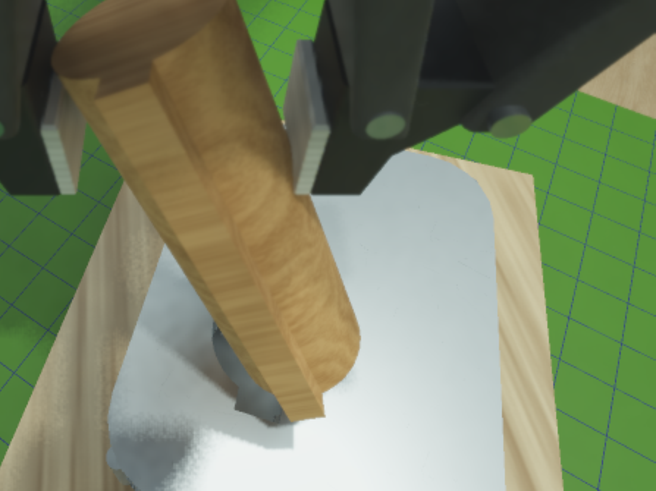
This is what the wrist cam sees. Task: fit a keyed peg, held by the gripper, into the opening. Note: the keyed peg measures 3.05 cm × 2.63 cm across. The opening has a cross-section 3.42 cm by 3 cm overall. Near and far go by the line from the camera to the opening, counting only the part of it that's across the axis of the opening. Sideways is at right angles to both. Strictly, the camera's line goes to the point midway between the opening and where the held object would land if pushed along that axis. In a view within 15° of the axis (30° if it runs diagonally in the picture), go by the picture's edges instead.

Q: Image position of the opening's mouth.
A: (272, 335)
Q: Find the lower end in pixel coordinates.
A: (298, 338)
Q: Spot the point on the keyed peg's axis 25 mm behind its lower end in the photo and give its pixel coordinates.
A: (263, 269)
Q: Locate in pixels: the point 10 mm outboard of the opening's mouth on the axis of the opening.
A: (277, 320)
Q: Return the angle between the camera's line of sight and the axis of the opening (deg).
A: 20
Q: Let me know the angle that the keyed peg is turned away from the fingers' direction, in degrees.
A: 26
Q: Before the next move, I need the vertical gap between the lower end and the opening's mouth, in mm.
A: 17
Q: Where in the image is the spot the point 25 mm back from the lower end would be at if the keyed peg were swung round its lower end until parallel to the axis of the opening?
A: (319, 292)
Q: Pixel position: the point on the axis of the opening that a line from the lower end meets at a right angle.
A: (281, 309)
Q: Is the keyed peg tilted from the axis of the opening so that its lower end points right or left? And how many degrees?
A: 26° right
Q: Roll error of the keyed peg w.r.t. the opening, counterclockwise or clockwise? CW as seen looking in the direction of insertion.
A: counterclockwise
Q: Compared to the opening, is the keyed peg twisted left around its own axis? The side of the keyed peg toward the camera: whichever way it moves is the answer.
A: no
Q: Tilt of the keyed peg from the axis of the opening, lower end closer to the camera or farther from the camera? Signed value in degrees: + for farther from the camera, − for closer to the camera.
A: -2
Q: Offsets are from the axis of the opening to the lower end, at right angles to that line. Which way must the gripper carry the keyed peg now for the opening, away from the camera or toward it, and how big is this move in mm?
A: Away from the camera, 4 mm.
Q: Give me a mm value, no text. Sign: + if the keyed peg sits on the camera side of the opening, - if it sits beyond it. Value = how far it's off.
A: 4
